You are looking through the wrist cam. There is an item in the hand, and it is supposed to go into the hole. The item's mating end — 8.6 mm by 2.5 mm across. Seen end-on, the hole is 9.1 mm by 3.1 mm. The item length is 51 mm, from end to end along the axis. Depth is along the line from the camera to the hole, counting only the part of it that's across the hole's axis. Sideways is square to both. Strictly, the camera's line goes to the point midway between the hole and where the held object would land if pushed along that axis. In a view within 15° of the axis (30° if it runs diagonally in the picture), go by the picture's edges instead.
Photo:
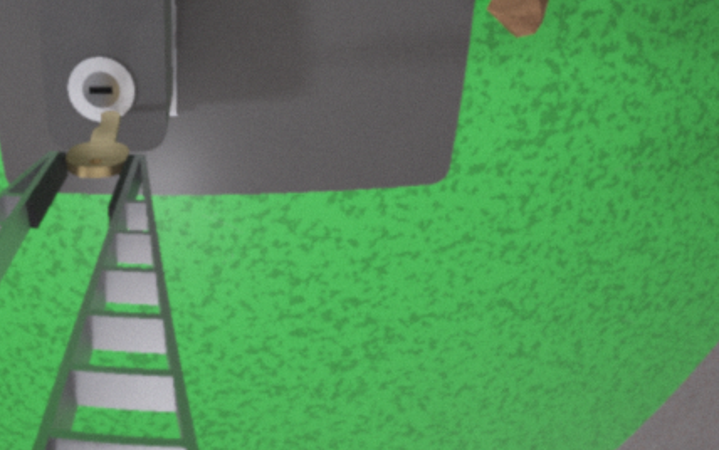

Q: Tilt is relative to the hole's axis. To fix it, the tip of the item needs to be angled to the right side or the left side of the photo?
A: It needs to be angled to the right side.

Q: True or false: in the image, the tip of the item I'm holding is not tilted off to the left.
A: False

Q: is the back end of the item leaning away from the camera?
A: no

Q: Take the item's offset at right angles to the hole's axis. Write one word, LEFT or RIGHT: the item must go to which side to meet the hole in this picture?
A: LEFT

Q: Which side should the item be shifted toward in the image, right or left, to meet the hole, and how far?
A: Left, 7 mm

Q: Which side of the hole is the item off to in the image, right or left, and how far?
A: Right, 7 mm

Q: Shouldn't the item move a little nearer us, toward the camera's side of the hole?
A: Yes
